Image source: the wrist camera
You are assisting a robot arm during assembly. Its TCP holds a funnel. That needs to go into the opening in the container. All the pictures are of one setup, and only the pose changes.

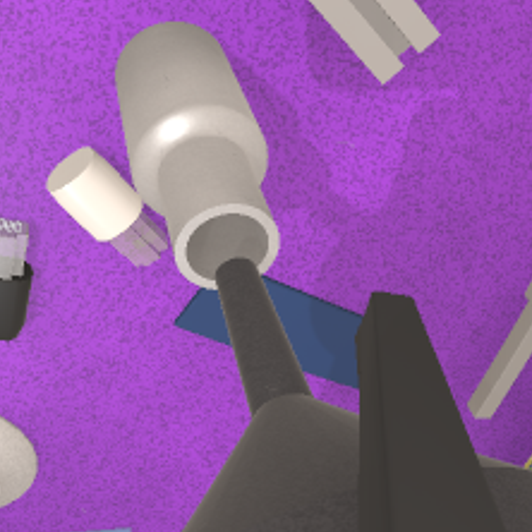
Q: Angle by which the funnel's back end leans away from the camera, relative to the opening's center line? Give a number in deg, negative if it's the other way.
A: 0
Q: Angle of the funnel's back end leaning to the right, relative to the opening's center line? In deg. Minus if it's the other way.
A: 0
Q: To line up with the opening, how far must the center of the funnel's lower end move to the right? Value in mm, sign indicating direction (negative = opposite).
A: 0
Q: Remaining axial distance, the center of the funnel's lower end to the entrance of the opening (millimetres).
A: 8 mm

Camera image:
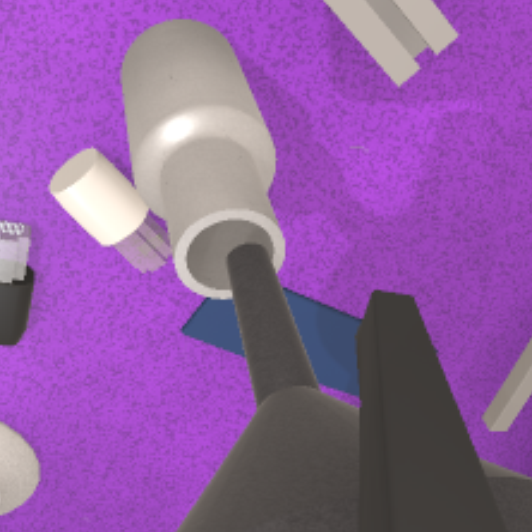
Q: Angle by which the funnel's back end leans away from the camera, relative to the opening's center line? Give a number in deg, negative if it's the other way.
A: 2
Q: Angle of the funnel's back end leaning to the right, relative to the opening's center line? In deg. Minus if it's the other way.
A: -1
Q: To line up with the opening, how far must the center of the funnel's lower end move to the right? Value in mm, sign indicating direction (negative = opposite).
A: -3
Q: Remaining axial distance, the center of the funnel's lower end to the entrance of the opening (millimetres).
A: 1 mm
